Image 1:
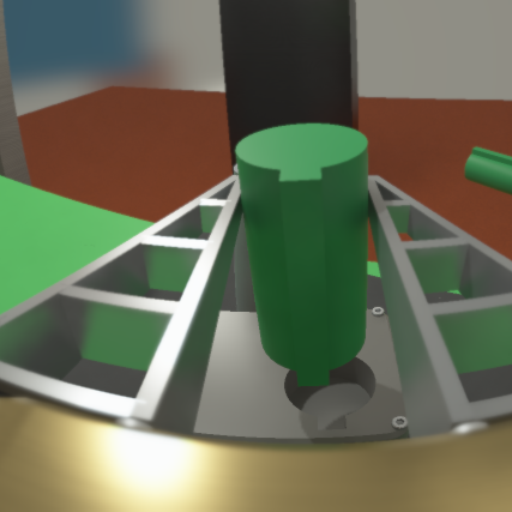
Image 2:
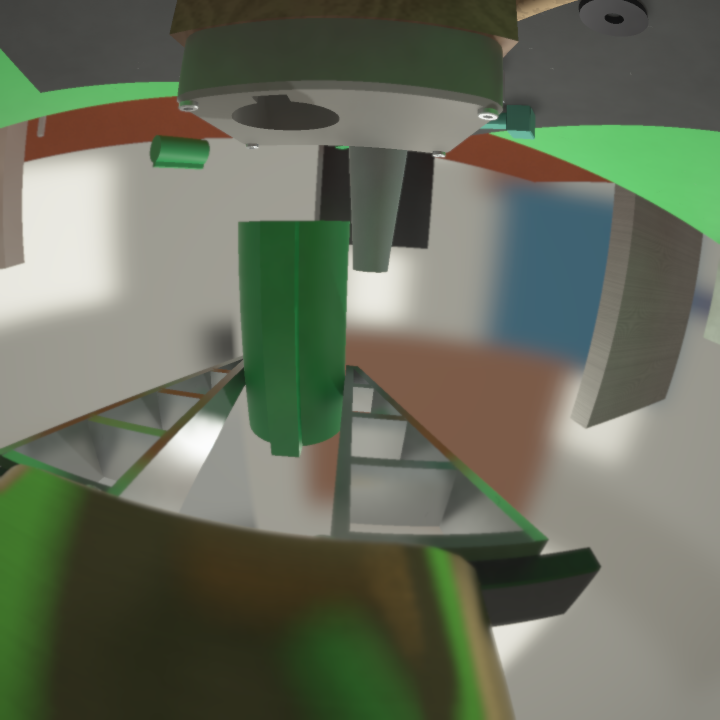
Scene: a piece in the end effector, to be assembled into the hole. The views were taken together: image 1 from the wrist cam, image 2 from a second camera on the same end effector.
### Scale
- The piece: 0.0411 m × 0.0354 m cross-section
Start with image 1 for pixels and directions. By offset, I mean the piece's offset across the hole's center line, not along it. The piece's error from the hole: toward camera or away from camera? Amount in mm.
Toward camera, 6.3 mm.
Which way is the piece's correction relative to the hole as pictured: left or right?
Right
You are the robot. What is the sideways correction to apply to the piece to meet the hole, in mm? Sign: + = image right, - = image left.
+6.0 mm
